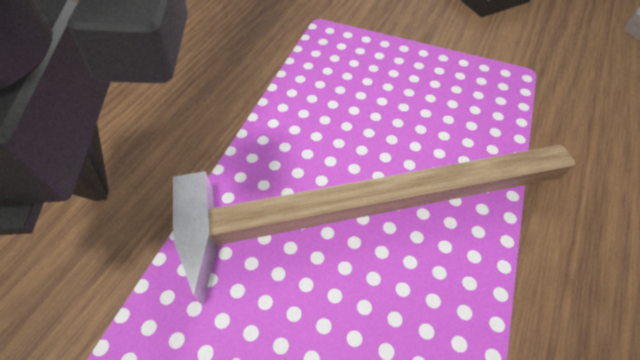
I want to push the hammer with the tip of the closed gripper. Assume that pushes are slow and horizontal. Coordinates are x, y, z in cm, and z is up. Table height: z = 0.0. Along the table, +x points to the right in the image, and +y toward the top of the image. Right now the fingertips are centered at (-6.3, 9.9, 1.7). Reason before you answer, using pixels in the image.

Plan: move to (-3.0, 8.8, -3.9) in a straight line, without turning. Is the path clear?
Path of the gripper's tip: (102, 196) to (179, 249)
Height above the table: 1.7 cm to -3.9 cm
After 2.1 cm, a finger hits the table at (123, 215).
Answer: No.
